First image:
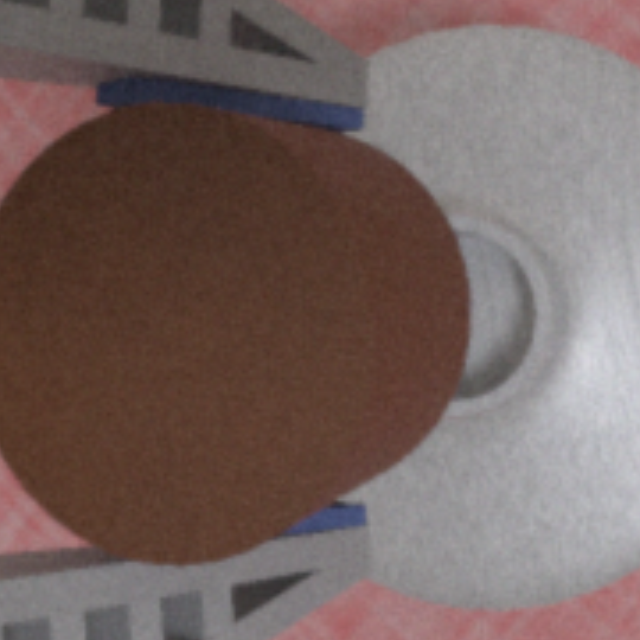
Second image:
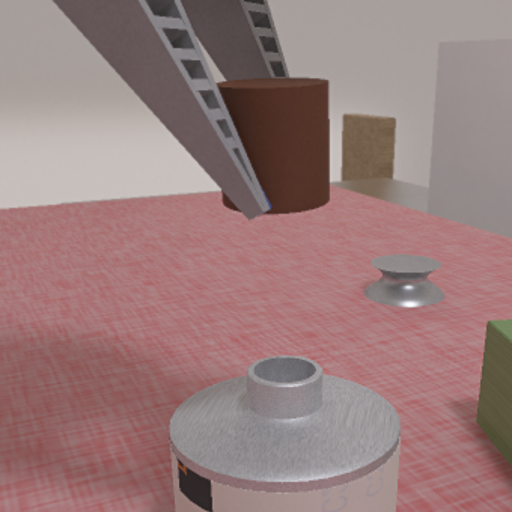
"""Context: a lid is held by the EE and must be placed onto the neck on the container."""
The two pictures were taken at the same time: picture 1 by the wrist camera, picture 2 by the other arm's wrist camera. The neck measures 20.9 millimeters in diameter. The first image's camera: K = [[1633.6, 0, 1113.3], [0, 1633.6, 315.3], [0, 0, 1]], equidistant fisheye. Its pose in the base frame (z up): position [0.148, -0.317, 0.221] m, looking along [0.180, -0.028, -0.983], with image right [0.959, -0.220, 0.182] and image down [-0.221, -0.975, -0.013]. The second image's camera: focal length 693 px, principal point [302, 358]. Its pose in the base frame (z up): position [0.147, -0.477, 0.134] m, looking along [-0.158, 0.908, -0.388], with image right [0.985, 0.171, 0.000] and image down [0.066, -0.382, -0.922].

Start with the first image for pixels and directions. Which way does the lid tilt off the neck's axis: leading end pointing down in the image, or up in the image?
Up
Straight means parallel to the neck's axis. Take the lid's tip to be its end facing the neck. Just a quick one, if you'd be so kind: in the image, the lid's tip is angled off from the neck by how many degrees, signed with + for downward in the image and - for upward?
-4°
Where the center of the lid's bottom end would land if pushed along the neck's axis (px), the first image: [438, 318]
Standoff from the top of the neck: 45.7 mm
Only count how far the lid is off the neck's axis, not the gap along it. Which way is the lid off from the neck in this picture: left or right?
left
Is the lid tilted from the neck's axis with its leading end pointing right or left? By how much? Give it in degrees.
0°
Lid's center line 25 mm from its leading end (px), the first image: [175, 333]
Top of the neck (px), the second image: [284, 369]
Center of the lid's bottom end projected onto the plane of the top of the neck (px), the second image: [278, 368]
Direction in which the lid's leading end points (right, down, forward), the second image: [0.03, 0.90, 0.44]
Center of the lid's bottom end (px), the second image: [276, 200]
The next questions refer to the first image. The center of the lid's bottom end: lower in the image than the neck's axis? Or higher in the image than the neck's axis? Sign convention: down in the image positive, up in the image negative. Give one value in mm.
0.3
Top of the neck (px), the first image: [454, 315]
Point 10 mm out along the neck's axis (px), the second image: [284, 335]
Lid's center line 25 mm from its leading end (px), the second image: [271, 93]
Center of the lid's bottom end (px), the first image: [301, 311]
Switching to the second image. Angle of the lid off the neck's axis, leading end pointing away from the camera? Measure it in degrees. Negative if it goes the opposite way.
3
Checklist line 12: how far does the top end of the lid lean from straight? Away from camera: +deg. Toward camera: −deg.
-3°
